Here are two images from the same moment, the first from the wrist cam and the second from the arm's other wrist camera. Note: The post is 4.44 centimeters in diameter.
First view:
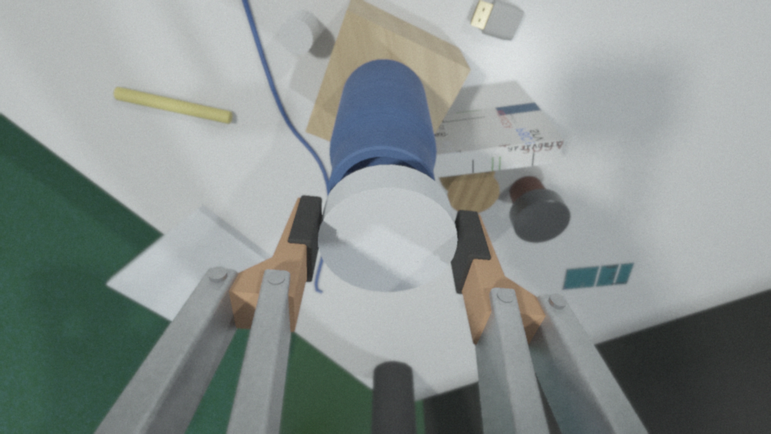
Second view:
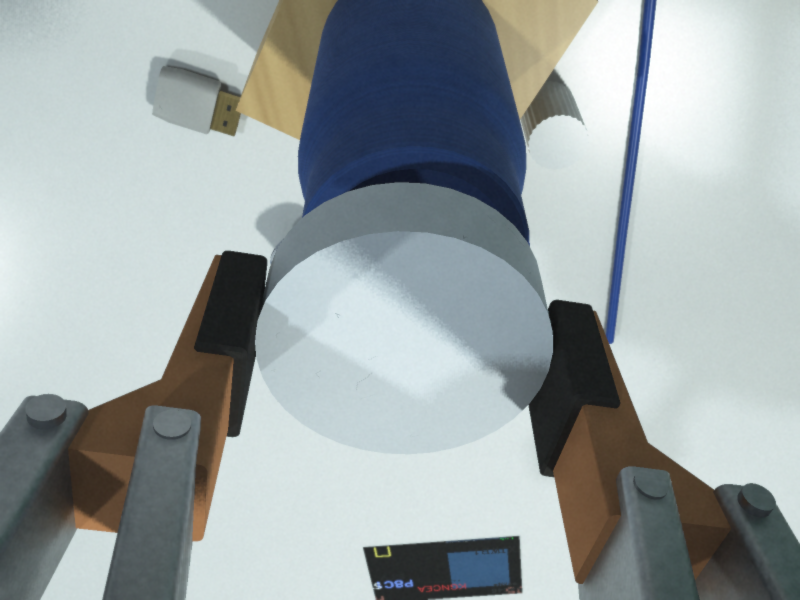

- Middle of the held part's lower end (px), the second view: (404, 301)
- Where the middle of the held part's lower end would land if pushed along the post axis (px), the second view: (403, 251)
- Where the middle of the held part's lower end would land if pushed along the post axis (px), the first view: (387, 196)
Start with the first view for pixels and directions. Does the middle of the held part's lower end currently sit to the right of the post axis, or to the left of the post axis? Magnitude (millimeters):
Right, 2 mm
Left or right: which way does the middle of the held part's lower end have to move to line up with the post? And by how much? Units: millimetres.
Left, 2 mm
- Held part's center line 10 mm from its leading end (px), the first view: (387, 237)
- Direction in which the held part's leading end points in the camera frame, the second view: [0.01, -0.63, 0.78]
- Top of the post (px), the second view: (414, 253)
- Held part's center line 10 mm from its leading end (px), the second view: (403, 338)
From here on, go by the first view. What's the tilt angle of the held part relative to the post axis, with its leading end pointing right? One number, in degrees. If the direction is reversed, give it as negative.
0
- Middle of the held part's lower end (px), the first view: (387, 220)
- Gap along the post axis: 16 mm
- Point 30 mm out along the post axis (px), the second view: (416, 358)
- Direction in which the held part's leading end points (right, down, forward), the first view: [0.00, -0.61, 0.79]
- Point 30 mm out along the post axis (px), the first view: (381, 245)
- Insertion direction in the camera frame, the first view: [0.00, -0.62, 0.79]
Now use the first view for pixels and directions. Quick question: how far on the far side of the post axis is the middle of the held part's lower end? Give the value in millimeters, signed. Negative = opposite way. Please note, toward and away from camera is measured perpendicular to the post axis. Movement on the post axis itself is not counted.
0
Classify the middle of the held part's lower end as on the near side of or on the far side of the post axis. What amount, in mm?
0 mm
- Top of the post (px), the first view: (382, 195)
